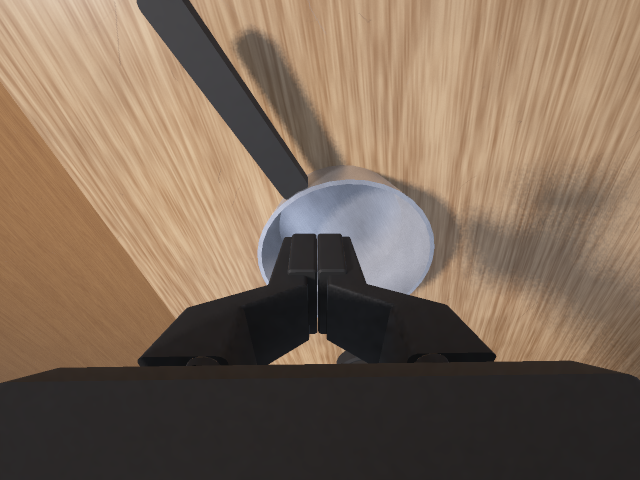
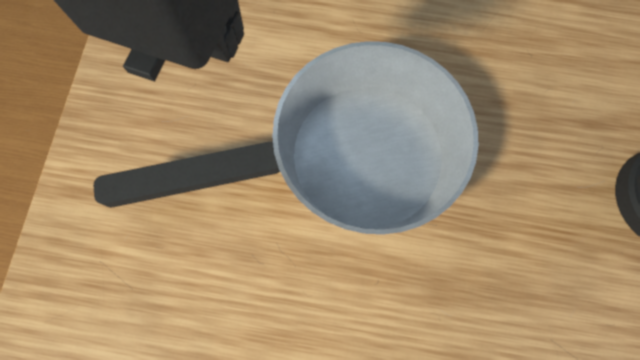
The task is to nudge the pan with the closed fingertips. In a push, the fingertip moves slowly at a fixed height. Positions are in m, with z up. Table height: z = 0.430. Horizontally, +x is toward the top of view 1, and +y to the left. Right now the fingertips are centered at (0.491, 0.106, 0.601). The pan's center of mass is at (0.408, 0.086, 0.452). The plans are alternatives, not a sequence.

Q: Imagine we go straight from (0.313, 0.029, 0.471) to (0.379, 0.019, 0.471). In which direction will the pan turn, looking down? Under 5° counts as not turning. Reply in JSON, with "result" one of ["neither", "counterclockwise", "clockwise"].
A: {"result": "counterclockwise"}

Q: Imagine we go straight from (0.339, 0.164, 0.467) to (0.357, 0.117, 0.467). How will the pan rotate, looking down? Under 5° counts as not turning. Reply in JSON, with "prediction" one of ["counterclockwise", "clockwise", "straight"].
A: {"prediction": "counterclockwise"}
